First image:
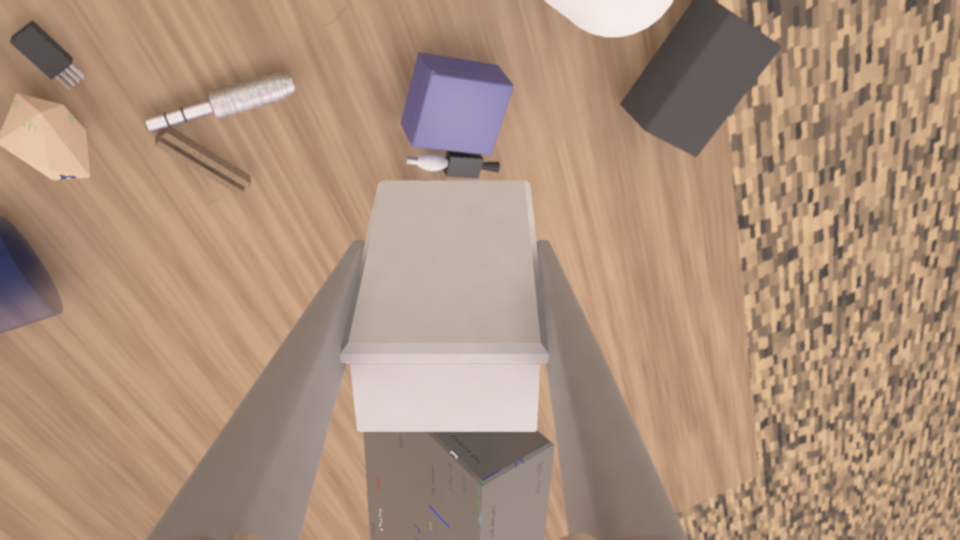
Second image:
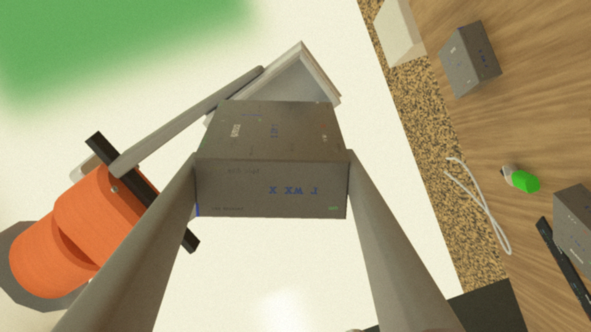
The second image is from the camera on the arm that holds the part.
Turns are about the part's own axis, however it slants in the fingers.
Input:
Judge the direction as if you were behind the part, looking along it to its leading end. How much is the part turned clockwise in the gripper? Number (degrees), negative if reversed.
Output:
2
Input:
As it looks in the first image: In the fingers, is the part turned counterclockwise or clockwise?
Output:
counterclockwise
